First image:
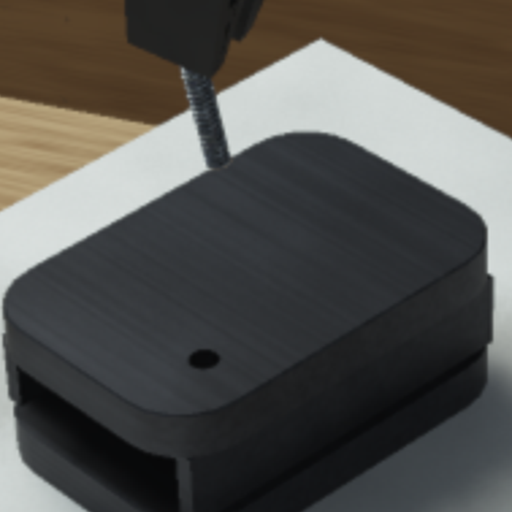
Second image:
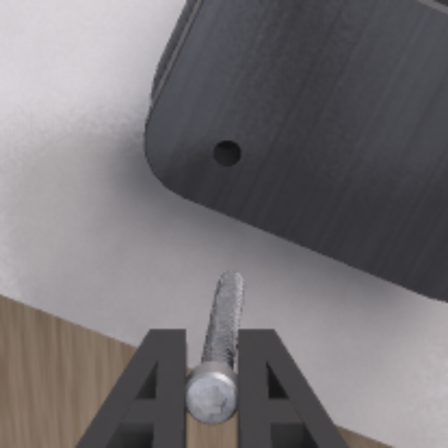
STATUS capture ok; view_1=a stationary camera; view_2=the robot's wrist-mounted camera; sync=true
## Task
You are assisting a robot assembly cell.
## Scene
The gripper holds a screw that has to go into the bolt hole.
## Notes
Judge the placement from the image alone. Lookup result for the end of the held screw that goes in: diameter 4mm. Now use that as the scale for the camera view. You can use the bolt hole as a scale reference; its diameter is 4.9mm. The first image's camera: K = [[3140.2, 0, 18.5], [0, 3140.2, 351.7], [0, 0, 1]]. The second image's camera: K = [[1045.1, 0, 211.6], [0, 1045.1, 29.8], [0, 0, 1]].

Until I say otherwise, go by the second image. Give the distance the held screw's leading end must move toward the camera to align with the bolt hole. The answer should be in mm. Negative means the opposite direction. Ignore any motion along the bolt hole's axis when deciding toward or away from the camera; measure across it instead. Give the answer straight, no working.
4.2

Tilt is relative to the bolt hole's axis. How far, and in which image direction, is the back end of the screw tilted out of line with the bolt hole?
4° to the left

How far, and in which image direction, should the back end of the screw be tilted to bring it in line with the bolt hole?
4° to the right

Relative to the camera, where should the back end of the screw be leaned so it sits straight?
Away from the camera

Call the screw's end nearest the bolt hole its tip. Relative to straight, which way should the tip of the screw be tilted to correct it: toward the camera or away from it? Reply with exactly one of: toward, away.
toward
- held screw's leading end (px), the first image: (218, 162)
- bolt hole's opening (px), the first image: (204, 359)
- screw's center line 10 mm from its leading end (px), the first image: (204, 105)
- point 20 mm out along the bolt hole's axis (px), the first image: (197, 251)
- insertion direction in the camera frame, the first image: [0.09, 0.79, 0.61]
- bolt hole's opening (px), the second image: (227, 153)
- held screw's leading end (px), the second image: (231, 284)
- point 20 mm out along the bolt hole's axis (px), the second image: (228, 204)
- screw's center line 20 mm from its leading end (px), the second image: (220, 348)
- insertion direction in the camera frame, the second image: [0.00, -0.28, 0.96]
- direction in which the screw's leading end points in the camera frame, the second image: [0.09, -0.15, 0.99]
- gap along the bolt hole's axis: 36.6 mm
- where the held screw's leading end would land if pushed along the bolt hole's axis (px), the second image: (228, 175)
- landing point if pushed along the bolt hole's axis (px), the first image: (230, 364)

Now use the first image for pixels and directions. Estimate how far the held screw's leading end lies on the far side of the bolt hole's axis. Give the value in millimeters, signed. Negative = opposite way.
-1.6

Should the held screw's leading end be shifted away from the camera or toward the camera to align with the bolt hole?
away

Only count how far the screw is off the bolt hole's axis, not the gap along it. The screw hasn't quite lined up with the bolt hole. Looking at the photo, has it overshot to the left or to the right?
It has overshot to the right.

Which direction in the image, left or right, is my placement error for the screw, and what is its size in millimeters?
Right, 3.9 mm
